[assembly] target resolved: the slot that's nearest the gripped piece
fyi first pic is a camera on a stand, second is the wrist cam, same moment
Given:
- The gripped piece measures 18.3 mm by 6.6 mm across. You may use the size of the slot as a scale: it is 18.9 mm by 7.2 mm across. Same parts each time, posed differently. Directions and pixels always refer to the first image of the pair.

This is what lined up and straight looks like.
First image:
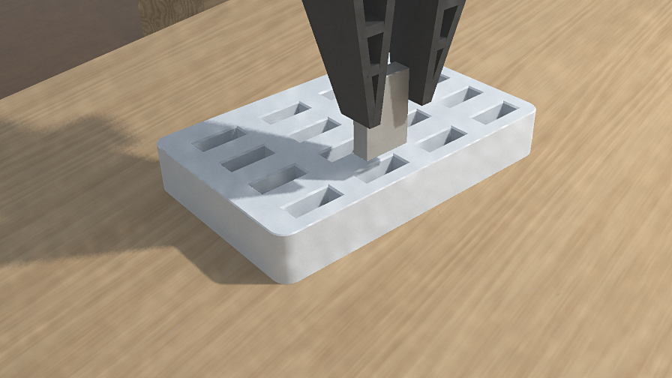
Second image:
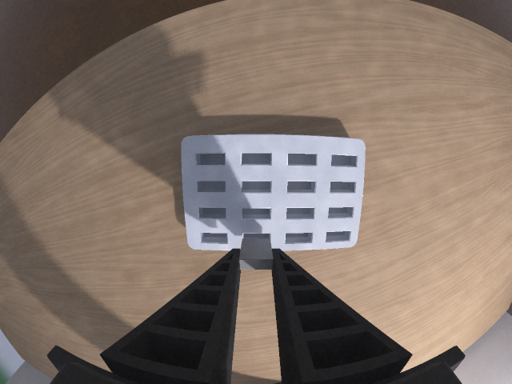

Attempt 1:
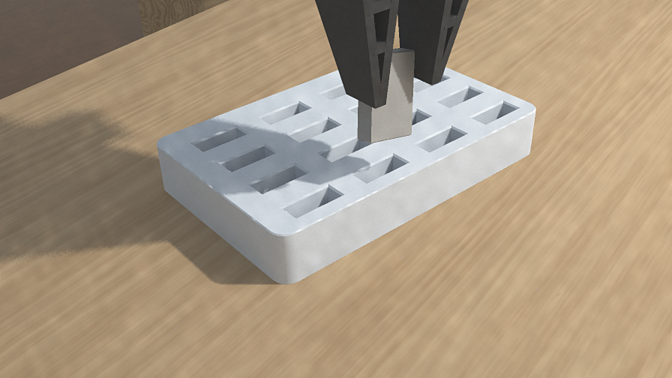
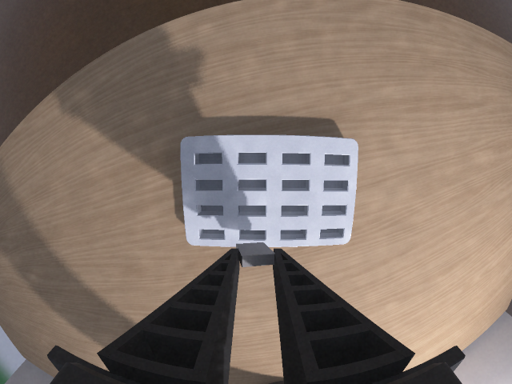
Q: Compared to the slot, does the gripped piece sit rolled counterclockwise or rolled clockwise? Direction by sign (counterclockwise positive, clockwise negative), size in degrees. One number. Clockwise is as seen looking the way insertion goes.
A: 0

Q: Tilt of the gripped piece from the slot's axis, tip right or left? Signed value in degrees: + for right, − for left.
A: -1

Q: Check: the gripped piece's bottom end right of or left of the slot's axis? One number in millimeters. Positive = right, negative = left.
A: 1.3

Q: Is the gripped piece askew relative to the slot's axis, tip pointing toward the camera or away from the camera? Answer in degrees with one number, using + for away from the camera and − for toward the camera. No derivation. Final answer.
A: -16

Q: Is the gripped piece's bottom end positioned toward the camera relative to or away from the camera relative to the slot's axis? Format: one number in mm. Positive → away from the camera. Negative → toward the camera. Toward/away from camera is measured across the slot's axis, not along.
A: -3.3

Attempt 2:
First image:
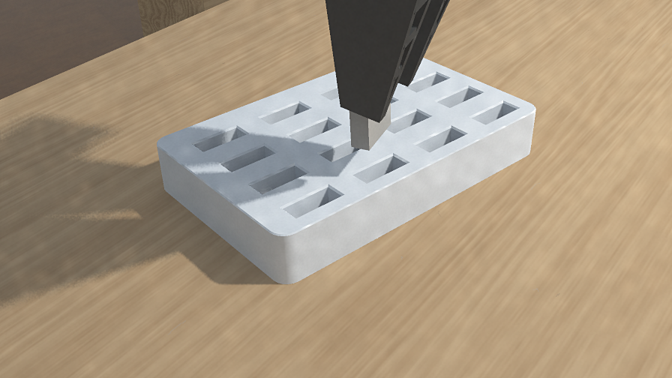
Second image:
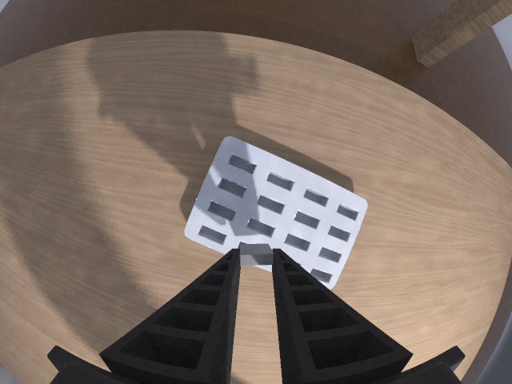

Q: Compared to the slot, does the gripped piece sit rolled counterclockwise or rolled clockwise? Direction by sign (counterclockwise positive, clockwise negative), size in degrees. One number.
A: 24

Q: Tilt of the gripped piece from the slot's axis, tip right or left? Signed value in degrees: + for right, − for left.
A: 2

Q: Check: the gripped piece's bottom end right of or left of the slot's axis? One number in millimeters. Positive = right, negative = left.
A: -3.1

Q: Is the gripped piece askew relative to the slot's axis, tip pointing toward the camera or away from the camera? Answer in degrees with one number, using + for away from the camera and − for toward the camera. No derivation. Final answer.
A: 2

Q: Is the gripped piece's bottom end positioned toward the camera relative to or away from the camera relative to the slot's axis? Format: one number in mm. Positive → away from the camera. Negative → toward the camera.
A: 3.4

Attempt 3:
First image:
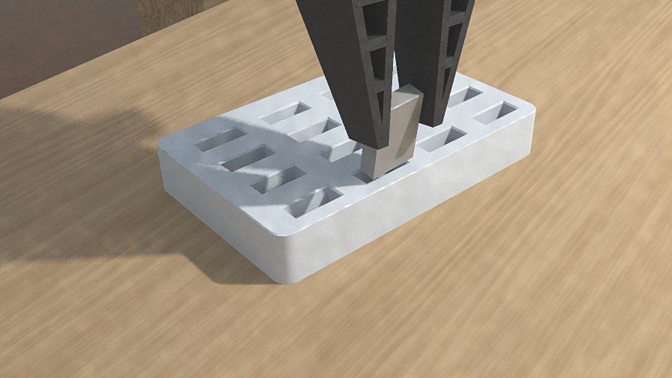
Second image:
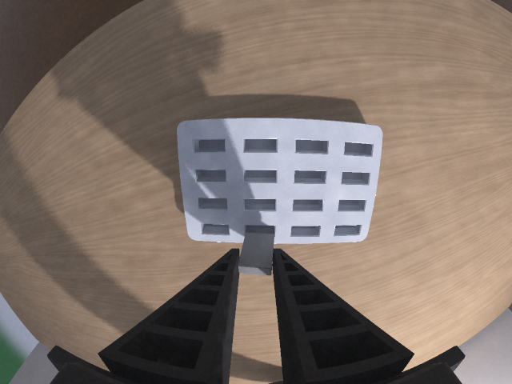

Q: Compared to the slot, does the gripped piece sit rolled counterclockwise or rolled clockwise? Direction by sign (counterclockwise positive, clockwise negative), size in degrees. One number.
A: 0

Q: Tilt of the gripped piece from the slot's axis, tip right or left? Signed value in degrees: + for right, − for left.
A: -5

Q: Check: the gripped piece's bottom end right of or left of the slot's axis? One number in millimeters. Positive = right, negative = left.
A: 2.1

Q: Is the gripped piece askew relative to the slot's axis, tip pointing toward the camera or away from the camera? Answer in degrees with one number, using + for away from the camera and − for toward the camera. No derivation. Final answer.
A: 11

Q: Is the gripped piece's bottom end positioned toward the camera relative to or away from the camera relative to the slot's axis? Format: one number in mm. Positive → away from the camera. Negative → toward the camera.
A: -1.8

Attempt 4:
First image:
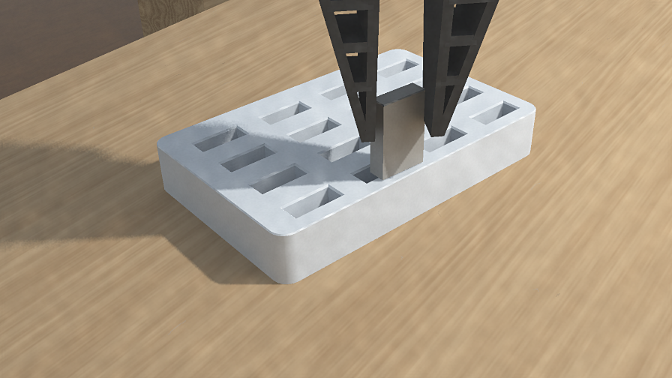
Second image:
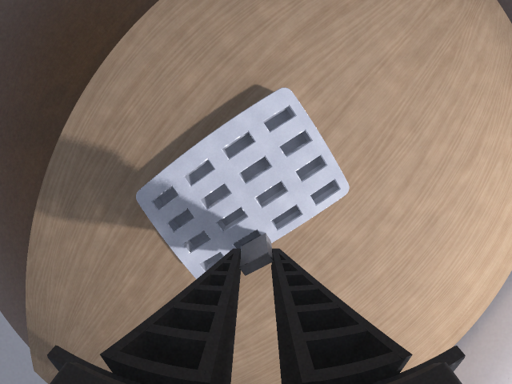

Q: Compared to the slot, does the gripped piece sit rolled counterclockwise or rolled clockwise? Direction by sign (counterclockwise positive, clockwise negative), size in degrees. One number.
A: -2

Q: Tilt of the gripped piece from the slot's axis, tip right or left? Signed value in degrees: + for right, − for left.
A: 0

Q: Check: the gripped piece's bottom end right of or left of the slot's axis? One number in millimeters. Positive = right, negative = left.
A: 5.6

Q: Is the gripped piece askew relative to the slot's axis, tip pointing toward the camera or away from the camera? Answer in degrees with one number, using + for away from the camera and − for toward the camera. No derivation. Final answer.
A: 0

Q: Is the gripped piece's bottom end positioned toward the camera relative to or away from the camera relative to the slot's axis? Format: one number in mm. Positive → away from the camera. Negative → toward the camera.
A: -0.1
